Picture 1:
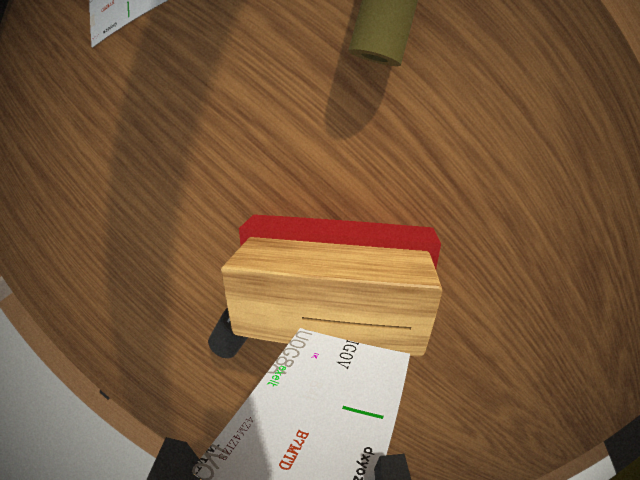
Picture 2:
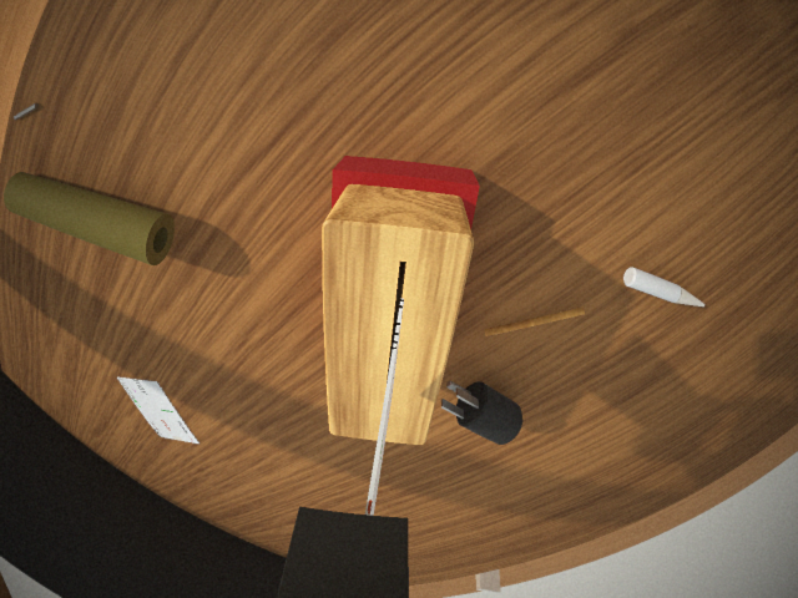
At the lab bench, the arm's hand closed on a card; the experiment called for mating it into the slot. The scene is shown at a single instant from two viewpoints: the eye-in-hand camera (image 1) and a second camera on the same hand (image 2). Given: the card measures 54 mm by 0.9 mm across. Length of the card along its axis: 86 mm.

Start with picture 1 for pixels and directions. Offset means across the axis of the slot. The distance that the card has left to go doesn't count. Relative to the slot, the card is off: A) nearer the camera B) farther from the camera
B

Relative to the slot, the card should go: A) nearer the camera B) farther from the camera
A

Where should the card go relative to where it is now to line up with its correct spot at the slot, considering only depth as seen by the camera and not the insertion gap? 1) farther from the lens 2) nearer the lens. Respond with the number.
2

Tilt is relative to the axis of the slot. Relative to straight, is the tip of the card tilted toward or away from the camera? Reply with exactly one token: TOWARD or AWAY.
AWAY

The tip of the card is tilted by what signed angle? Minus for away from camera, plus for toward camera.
-2°

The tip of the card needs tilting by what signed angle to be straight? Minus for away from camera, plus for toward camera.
+2°

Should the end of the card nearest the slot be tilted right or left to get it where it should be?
left
